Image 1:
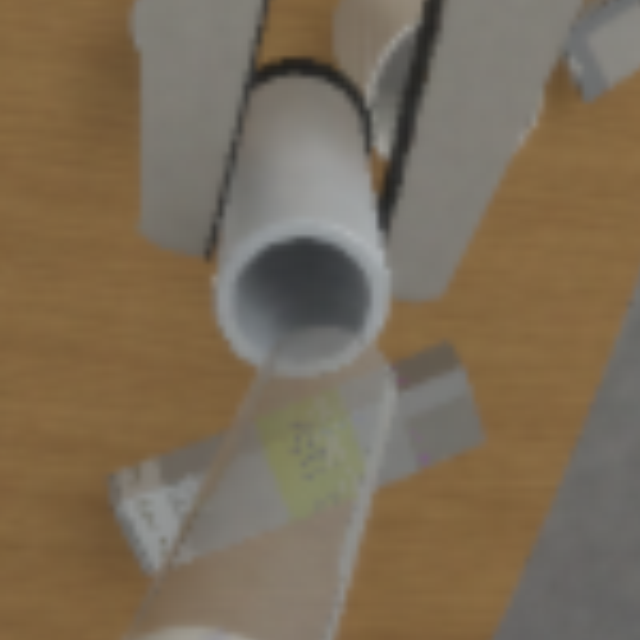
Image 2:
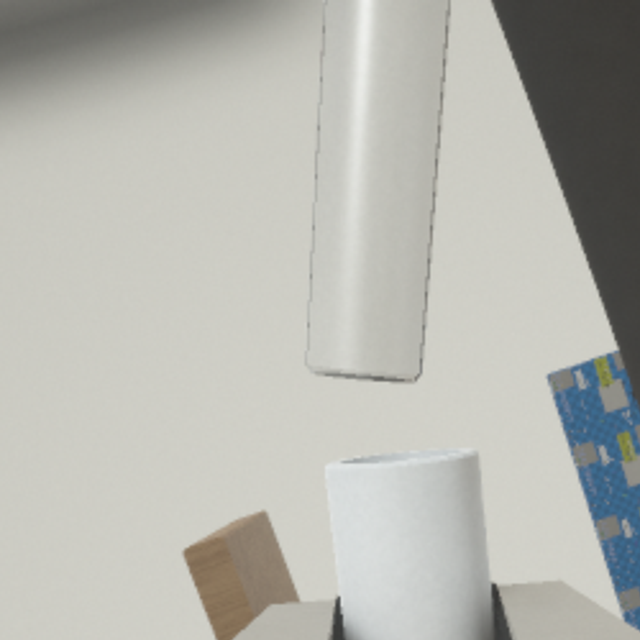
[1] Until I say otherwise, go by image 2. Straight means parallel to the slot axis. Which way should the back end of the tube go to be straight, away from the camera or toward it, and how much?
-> Away from the camera, 3 degrees.
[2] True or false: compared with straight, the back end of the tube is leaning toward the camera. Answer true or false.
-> true
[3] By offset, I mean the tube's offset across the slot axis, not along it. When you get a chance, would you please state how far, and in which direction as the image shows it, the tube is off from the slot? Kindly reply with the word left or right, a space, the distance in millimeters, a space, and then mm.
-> left 3.5 mm
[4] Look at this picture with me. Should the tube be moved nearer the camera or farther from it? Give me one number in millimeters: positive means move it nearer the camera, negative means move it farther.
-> +4.3 mm
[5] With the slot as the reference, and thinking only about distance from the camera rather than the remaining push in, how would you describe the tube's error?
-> Further from the camera than the target
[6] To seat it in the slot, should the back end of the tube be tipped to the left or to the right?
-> left
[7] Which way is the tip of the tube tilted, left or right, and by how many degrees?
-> Left, 10 degrees
